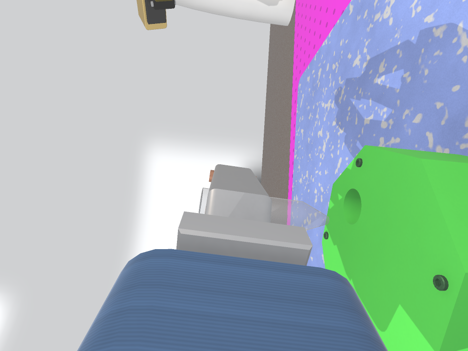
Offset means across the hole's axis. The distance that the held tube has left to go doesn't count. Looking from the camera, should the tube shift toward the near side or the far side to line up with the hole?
Near side
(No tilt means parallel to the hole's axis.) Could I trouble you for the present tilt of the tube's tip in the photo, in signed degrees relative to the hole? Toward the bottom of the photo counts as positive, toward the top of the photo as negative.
+3°
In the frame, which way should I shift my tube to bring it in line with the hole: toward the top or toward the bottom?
top
